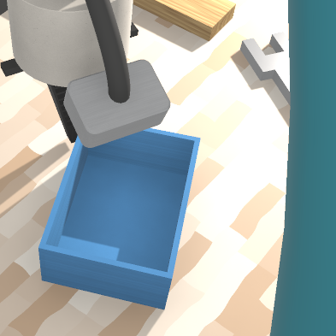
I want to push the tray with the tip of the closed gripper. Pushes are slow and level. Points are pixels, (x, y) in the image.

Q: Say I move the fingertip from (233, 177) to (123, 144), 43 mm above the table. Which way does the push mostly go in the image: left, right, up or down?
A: left

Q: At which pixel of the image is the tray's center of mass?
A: (122, 212)

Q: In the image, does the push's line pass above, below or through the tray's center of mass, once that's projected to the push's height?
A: Above it

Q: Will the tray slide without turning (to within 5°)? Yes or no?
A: No
